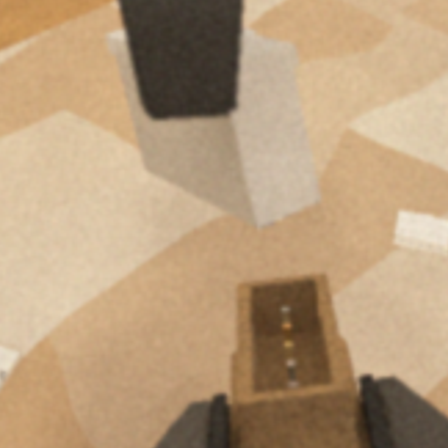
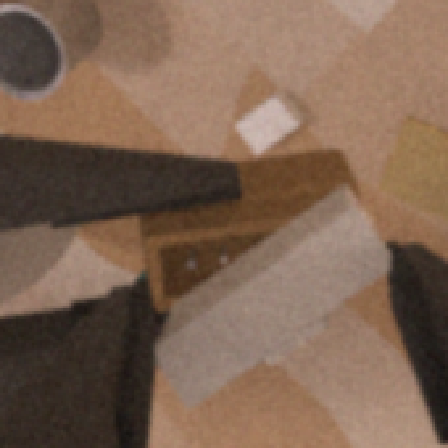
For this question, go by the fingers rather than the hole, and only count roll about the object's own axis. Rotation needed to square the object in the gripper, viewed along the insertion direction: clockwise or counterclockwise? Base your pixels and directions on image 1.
Clockwise

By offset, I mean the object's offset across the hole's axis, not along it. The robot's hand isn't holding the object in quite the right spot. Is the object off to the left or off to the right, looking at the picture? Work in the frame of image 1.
It's off to the left.

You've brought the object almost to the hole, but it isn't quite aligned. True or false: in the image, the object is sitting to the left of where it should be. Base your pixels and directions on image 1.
True

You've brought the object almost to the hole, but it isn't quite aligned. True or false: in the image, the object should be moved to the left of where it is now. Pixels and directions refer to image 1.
False

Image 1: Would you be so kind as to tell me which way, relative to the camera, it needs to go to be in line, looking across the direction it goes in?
Toward the camera

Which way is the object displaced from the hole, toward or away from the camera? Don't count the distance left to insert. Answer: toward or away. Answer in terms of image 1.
away

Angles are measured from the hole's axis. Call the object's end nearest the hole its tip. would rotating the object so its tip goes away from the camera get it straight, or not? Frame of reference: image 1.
no

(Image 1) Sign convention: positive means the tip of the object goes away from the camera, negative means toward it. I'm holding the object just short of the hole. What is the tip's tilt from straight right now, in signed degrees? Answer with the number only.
4

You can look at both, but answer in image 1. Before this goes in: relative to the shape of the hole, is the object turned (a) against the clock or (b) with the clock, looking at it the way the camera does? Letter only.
a

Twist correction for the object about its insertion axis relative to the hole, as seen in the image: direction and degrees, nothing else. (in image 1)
clockwise 28°

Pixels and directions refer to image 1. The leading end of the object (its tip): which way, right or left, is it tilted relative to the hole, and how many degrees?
Right, 6°
